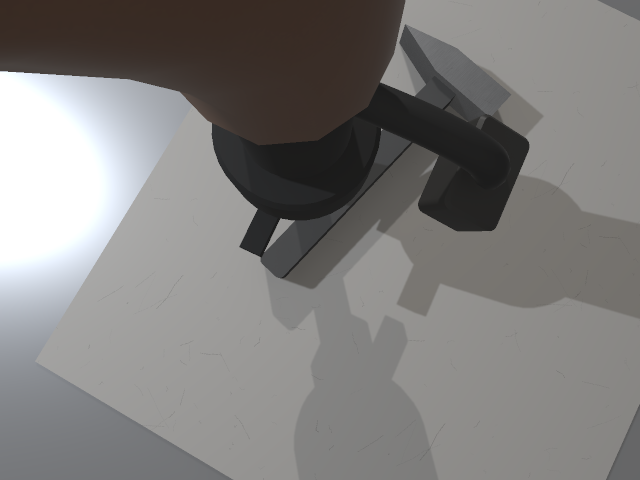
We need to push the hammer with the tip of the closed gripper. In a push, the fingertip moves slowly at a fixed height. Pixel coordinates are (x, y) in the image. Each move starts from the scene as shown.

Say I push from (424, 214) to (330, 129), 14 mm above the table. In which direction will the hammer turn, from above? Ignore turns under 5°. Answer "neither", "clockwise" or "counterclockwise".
clockwise

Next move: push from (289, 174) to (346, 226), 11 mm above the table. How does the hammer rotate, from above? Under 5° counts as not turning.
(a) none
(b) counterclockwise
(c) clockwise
b

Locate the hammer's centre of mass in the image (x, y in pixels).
(445, 92)

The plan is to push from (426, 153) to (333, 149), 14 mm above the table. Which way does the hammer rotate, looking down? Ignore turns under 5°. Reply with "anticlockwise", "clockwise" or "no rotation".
clockwise

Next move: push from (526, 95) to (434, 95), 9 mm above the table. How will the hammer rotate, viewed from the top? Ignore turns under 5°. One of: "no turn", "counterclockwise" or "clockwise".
clockwise

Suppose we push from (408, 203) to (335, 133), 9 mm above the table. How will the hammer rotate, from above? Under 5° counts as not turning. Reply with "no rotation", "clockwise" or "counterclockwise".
clockwise
